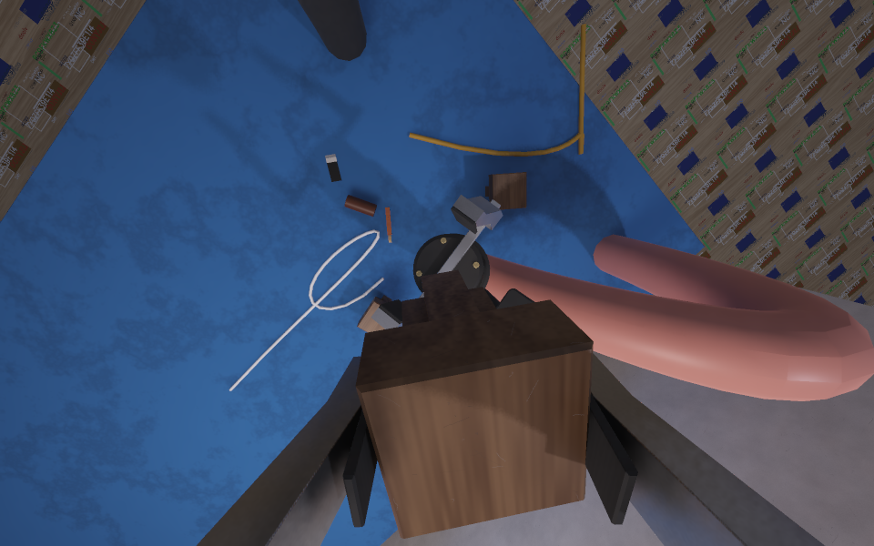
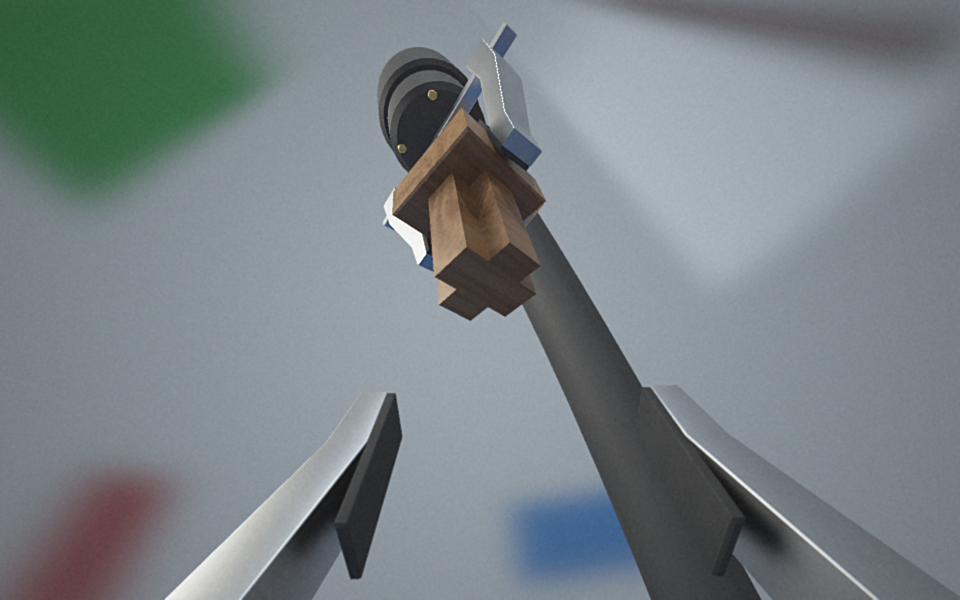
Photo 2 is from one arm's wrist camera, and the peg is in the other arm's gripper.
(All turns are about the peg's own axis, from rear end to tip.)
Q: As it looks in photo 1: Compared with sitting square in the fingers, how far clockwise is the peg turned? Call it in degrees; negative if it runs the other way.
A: -5.9
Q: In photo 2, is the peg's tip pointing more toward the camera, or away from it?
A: Toward
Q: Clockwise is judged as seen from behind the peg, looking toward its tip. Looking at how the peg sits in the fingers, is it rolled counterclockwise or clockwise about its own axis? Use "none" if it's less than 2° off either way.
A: Counterclockwise
